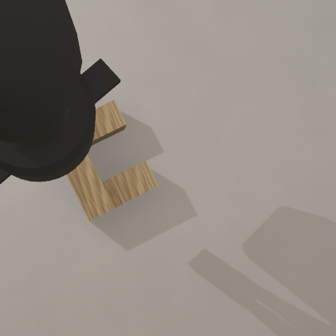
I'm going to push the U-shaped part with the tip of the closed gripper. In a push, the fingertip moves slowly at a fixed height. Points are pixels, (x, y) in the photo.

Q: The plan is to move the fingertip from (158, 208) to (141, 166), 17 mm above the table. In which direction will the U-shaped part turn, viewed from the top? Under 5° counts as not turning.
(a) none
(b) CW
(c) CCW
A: c
